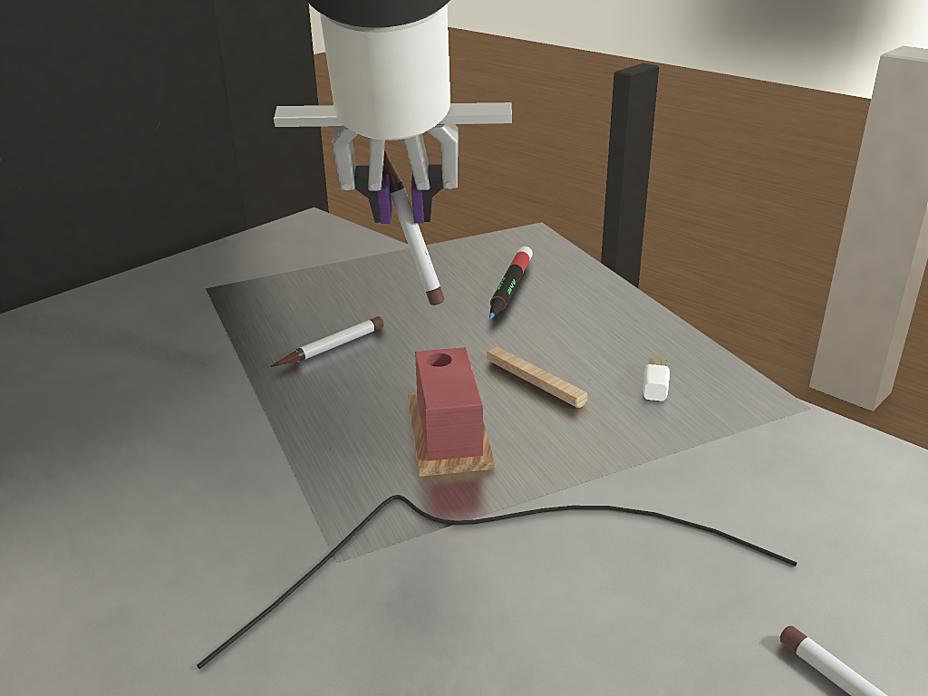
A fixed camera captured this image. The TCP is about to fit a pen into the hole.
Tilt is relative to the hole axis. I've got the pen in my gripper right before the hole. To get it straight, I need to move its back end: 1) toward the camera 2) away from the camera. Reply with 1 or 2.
1
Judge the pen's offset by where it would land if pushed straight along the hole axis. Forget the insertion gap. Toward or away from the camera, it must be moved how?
Away from the camera
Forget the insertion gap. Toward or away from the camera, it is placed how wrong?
Too much toward the camera
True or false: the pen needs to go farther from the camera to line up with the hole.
True
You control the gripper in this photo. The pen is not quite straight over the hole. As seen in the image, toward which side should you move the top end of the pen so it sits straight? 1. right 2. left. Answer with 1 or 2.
1
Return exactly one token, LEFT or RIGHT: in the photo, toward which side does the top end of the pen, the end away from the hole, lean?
LEFT
